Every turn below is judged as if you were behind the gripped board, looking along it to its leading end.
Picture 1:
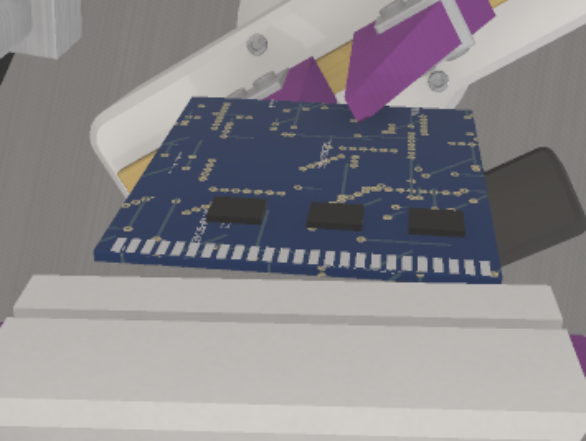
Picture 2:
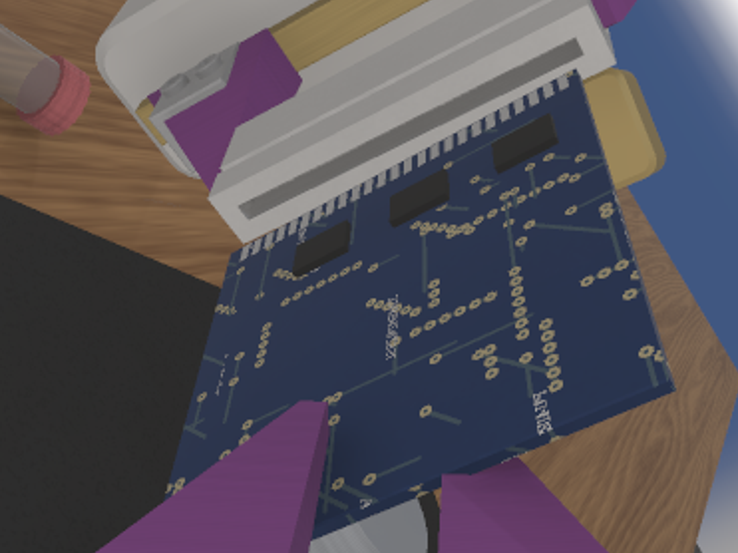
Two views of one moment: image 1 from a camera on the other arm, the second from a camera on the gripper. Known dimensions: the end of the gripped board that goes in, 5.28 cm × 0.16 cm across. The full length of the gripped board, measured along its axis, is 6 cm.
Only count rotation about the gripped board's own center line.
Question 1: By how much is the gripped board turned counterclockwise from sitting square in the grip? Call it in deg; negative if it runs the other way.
31.3
